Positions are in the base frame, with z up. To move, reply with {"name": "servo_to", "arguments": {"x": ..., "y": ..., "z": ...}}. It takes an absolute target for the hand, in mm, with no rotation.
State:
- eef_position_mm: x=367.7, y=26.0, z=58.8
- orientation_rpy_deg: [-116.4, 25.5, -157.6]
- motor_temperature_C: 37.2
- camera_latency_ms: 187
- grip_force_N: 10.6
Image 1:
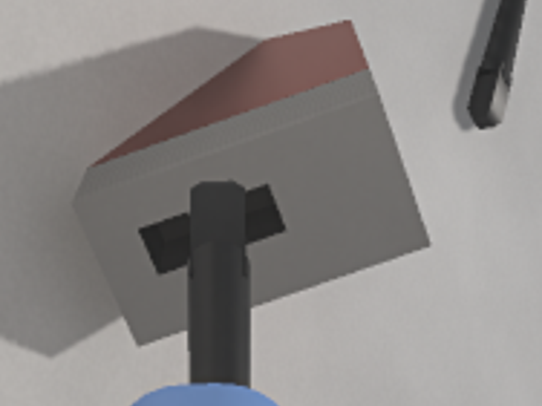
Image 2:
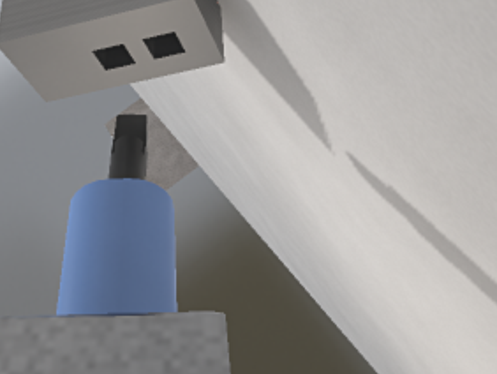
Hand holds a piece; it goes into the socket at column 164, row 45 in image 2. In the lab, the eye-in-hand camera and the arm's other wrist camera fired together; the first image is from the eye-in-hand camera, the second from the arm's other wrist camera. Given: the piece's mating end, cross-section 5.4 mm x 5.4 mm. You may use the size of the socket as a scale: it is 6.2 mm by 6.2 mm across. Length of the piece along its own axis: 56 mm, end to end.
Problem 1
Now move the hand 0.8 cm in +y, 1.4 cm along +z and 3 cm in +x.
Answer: {"name": "servo_to", "arguments": {"x": 397.7, "y": 34.0, "z": 72.8}}

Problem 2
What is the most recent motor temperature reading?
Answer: 37.2 C
